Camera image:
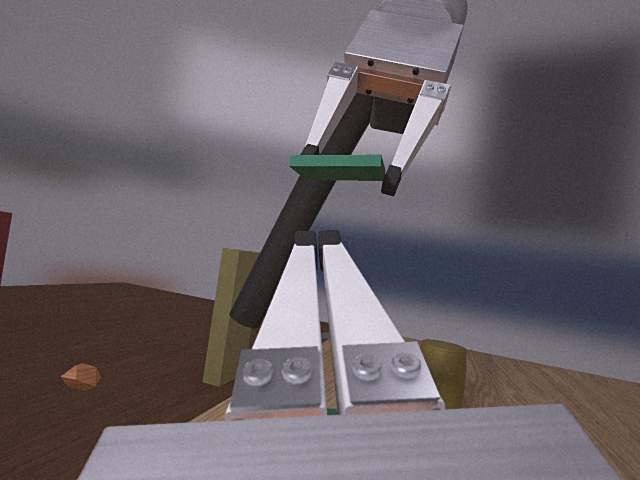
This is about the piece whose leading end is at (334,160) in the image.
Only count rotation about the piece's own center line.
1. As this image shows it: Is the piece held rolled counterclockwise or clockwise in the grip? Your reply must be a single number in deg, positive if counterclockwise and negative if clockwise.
15
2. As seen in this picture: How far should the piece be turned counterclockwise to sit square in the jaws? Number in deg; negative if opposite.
-15
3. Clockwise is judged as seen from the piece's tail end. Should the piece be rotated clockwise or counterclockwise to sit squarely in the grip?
Counterclockwise
